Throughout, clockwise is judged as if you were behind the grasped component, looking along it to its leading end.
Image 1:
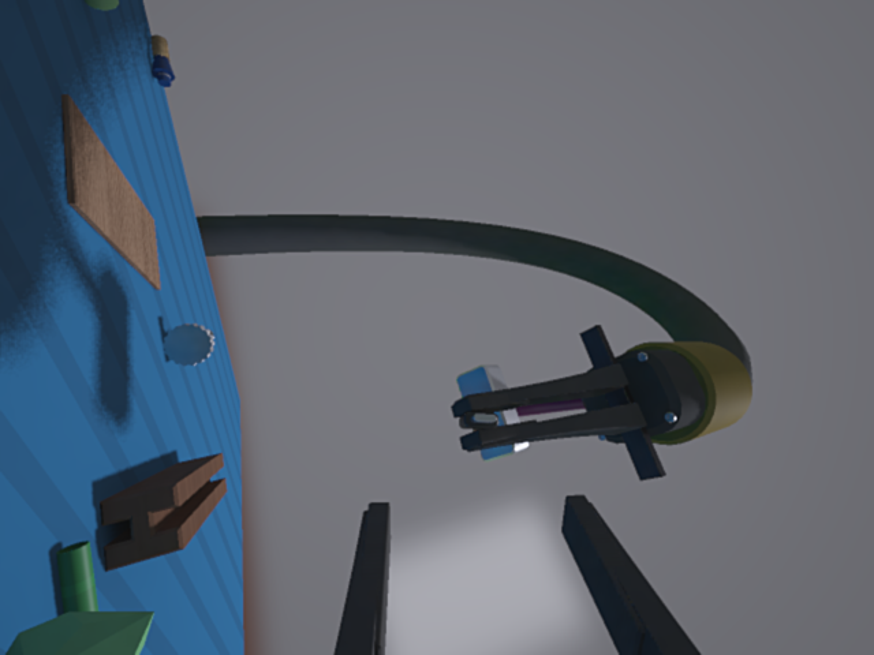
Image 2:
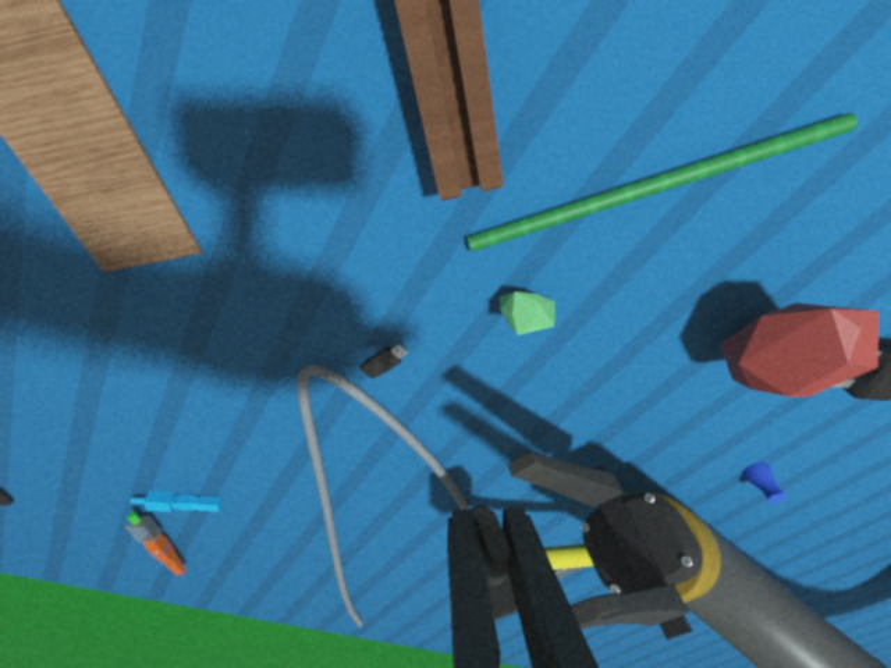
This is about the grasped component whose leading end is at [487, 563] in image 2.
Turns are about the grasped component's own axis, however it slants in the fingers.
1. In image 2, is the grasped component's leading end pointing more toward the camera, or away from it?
Away
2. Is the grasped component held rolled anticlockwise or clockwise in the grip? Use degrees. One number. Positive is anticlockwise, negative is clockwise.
16
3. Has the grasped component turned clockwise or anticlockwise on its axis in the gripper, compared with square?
Anticlockwise
